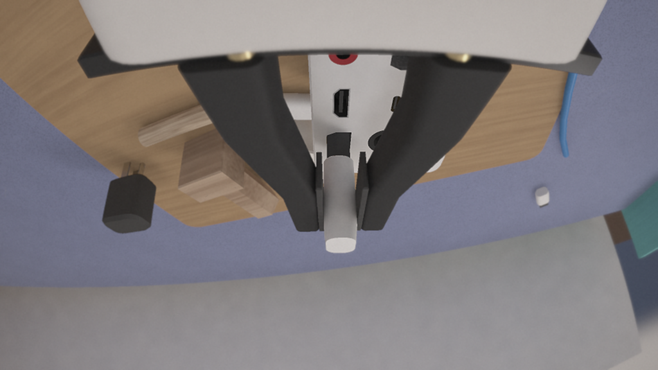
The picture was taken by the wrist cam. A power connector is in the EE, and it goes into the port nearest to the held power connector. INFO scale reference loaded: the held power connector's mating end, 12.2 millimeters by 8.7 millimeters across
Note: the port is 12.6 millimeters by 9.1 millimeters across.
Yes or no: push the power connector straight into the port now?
No. Shift the power connector 1 mm right and 1 mm away from the camera. Then push it straight in.
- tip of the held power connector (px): (337, 141)
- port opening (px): (339, 141)
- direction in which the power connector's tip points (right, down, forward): [-0.01, -0.87, 0.50]
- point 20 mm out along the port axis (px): (341, 184)
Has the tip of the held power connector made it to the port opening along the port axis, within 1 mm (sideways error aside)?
yes
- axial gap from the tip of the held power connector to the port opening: 0 mm
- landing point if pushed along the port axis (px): (337, 141)
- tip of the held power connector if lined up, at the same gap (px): (339, 142)
